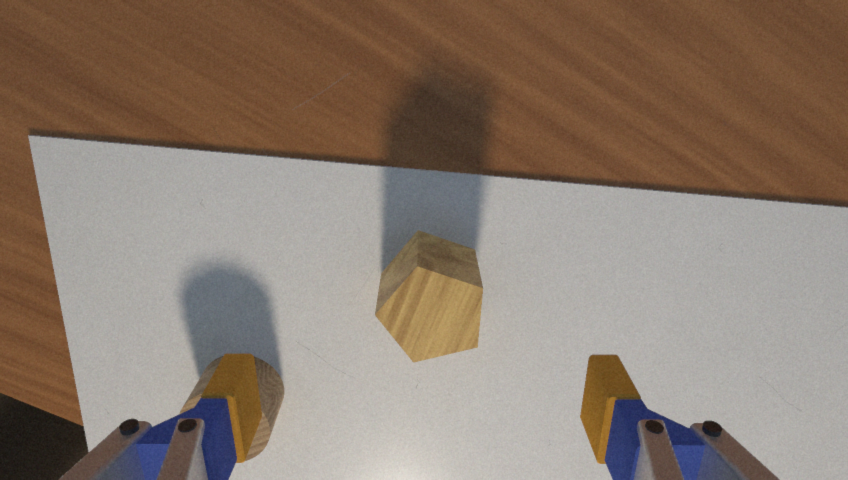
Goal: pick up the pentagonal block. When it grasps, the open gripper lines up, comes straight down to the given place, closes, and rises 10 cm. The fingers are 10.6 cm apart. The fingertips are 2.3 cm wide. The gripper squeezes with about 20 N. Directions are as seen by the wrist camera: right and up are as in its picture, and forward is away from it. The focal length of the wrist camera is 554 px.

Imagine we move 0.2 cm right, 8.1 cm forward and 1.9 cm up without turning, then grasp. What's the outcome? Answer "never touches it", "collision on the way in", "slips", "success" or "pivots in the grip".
success

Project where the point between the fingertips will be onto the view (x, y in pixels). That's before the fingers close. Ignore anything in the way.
(426, 300)

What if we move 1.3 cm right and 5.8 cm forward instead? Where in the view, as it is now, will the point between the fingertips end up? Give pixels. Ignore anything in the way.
(452, 350)
